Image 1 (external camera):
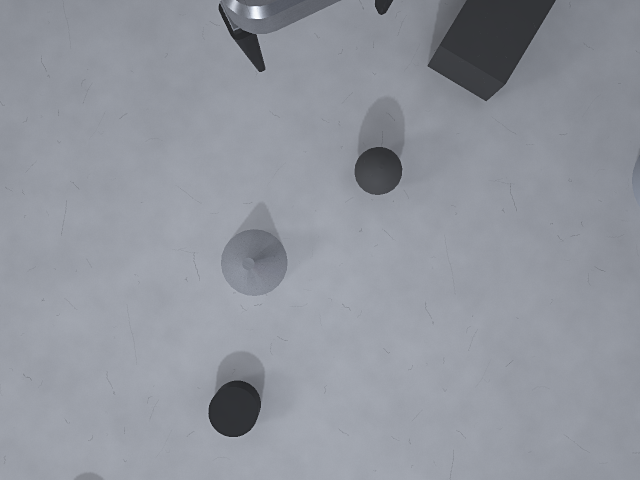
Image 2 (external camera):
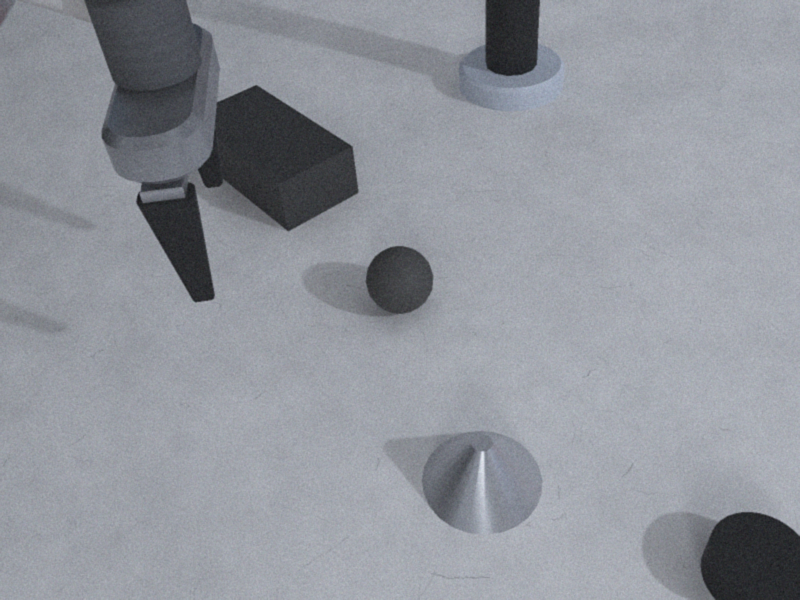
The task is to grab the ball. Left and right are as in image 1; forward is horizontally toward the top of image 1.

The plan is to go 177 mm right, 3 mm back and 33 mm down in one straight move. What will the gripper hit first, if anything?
Nothing
